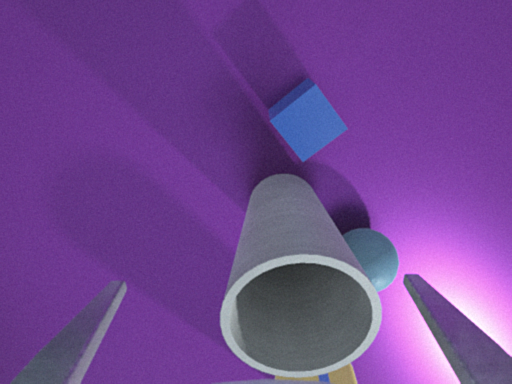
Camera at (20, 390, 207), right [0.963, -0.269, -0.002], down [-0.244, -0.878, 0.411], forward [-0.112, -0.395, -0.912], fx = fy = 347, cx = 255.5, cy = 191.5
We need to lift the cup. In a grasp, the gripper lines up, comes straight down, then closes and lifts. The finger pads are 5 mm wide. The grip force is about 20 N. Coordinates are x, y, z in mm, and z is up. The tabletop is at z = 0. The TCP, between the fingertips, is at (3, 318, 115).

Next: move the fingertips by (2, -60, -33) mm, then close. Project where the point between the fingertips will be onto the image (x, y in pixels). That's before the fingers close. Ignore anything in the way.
(298, 333)

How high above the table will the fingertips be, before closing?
83 mm

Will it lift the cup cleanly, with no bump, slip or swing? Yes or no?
No

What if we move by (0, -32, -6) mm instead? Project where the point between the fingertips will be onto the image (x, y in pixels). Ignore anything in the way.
(285, 336)

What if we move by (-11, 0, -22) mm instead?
(236, 251)
